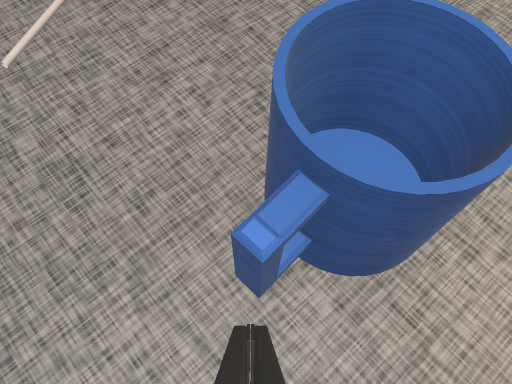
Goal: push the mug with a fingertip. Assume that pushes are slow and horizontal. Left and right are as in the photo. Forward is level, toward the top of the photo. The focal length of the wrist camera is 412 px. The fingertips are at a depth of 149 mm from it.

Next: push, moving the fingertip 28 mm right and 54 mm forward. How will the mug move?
It slides, and turns clockwise by about 15° (seen from above).

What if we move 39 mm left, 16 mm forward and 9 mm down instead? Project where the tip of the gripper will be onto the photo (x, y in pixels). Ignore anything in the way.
[152, 304]
